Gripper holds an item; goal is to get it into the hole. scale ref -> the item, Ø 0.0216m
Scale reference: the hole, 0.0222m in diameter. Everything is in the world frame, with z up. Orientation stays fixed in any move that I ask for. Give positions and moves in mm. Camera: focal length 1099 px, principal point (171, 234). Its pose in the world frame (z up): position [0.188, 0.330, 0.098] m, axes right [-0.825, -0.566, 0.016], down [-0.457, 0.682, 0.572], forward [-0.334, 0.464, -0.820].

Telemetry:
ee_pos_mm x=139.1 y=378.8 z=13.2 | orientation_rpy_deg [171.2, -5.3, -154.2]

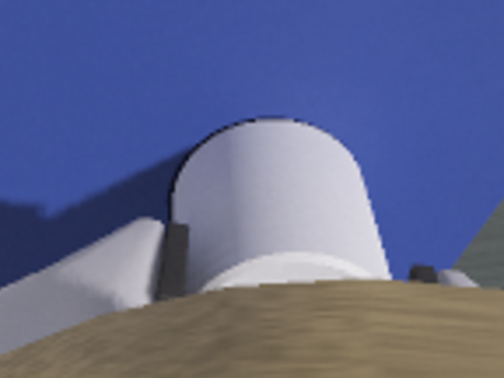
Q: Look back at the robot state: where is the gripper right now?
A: x=139.1 y=378.8 z=13.2
